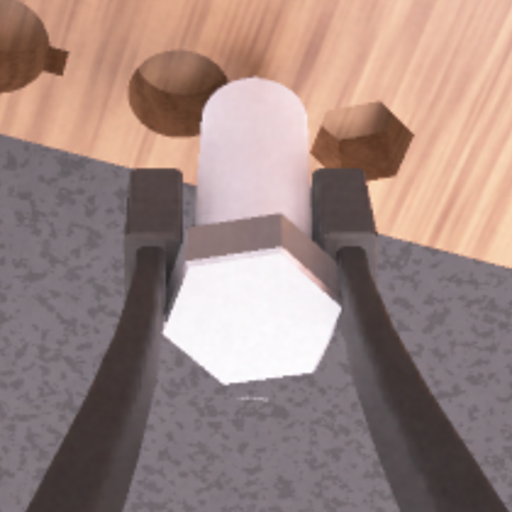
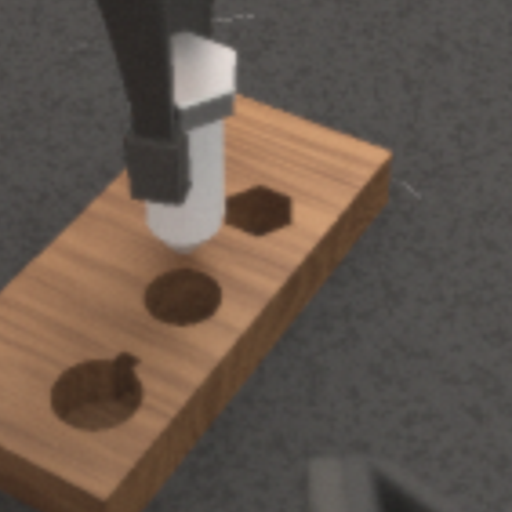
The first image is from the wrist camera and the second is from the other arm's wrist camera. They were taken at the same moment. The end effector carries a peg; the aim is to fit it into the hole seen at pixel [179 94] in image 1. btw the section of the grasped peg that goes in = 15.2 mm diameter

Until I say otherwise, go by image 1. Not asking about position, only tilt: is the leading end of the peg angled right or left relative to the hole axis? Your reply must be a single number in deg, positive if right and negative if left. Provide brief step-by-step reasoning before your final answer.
Leading end at (255, 86)
30 mm back along its center line: (253, 218)
If it were straight, that would be at (258, 212)
The difference has a component of 5.3 px left
At about 7.73 px/mm, that's 5.3 / 7.73 = 0.7 mm
Its rear end leans asin(0.7 / 30) = 1° that way, so its leading end points right
=> 1
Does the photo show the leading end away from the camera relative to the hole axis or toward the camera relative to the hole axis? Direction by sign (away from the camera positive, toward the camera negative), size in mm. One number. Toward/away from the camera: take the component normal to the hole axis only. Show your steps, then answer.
Image 1: leading end at (255, 86), hole at (179, 94)
Image 2: leading end at (184, 249), hole at (182, 296)
Let g be the gap along the axis, d the offset away from image 1's camera, and s the offset to the right in image 1
s ≈ 11.5 mm
In image 1 it looks -2.1 mm out along the axis: 0.54 g + 0.84 d - 0.04 s = -2.1
In image 2 it looks 9.8 mm out along the axis: 0.69 g - 0.24 d + 0.68 s = 9.8
Solving: g = 1.8 mm, d = -3.1 mm
=> -3.1
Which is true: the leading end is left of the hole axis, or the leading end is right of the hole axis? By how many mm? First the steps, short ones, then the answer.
Leading end at (255, 86), hole at (179, 94)
Gap along the axis ≈ 1.8 mm
Pushed straight in, it lands at (254, 79)
Its miss has a component of 75.1 px right
Scale that way ≈ 6.55 px/mm
Offset = 75.1 / 6.55 = 11.5 mm
=> 11.5 mm right
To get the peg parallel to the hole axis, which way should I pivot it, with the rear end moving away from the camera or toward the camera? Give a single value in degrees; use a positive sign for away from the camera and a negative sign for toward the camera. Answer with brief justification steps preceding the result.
Leading end at (255, 86)
30 mm back along its center line: (253, 218)
If it were straight, that would be at (258, 212)
The difference has a component of 6.7 px away from the camera
At about 6.29 px/mm, that's 6.7 / 6.29 = 1.1 mm
Its rear end leans asin(1.1 / 30) = 2° that way, so its leading end points toward the camera
=> -2
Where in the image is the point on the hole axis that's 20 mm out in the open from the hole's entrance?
(173, 173)
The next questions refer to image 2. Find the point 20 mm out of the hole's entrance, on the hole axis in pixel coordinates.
(178, 224)
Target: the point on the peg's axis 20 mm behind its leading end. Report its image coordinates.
(183, 178)
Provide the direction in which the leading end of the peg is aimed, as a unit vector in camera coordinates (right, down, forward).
[0.00, 0.72, 0.70]
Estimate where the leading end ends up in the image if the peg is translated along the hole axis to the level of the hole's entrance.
(185, 255)
